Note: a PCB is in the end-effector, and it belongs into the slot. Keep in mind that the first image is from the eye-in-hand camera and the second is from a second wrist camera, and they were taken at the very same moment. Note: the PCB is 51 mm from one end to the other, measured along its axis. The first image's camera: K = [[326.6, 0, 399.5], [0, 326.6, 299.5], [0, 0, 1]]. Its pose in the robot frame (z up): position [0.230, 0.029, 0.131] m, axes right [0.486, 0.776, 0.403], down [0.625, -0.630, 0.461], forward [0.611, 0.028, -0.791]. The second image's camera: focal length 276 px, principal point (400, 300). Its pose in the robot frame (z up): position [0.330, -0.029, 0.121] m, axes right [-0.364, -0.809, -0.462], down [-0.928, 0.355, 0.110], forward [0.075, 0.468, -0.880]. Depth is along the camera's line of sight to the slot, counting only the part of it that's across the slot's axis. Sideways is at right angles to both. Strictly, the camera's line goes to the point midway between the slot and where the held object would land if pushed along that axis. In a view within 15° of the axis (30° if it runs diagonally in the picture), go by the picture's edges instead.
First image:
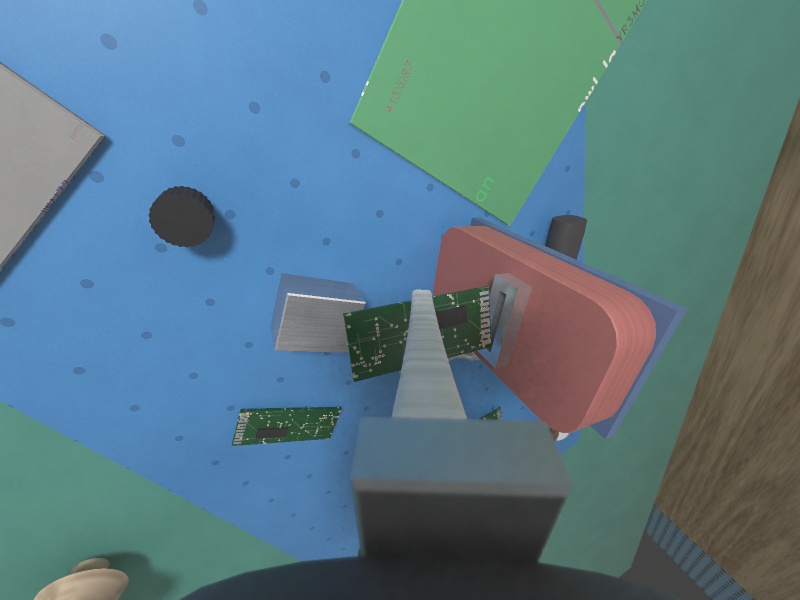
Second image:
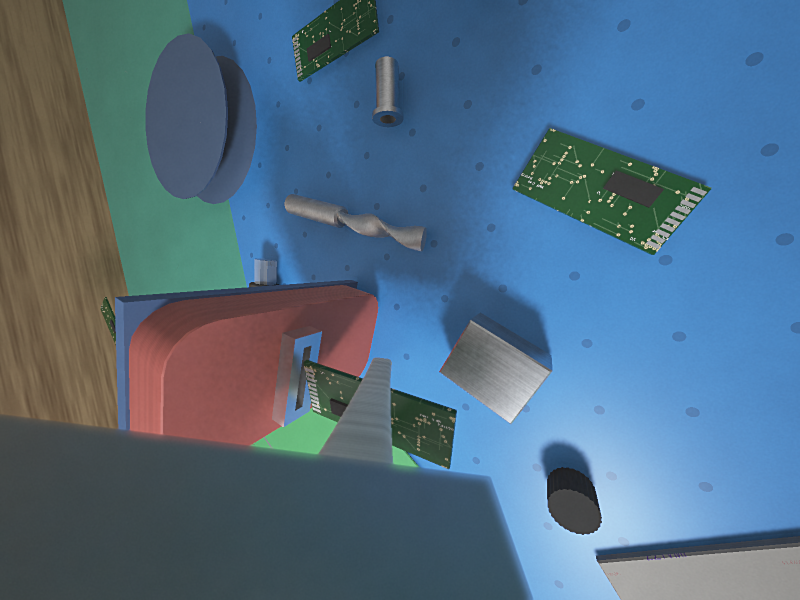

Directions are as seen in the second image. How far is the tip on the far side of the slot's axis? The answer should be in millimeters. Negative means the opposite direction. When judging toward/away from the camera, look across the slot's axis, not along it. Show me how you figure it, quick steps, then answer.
The second image: tip at (309, 386), slot at (303, 378)
The first image: tip at (489, 316), slot at (495, 322)
Let g be the gap along the axis, d the offset away from the second image's camera, and s the offset downward in the second image
s ≈ 1.2 mm
In the second image it looks 3.4 mm out along the axis: 0.82 g + 0.58 d = 3.4
In the first image it looks -2.4 mm across the axis (down is positive): -0.98 d - 0.21 s = -2.4
Solving: g = 2.6 mm, d = 2.2 mm
Answer: 2.2
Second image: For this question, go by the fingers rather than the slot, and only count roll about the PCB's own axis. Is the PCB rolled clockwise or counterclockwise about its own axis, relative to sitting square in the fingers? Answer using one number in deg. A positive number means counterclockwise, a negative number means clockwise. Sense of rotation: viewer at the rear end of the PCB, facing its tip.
17
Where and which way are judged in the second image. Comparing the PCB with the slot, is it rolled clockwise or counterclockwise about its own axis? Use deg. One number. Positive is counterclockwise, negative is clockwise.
17
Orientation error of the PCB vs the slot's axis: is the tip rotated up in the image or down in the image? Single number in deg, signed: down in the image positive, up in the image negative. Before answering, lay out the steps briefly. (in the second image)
Tip at (309, 386)
50 mm back along its center line: (448, 439)
If it were straight, that would be at (441, 463)
The difference has a component of 23.9 px up in the image
At about 3.9 px/mm, that's 23.9 / 3.9 = 6.1 mm
Its rear end leans asin(6.1 / 50) = 7° that way, so its tip points down in the image
Answer: 7
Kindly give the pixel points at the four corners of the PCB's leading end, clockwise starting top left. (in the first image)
(486, 285), (489, 286), (491, 346), (489, 345)
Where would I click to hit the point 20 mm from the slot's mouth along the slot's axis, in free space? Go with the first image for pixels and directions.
(448, 330)
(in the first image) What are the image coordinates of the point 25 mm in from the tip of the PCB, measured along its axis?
(425, 331)
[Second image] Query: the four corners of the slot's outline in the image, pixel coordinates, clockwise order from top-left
(303, 348), (311, 345), (302, 406), (294, 411)
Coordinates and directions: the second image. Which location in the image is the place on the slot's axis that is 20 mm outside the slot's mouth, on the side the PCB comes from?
(347, 404)
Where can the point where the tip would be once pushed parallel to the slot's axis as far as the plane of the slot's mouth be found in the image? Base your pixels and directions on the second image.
(304, 383)
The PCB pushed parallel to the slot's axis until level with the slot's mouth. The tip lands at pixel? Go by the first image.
(495, 315)
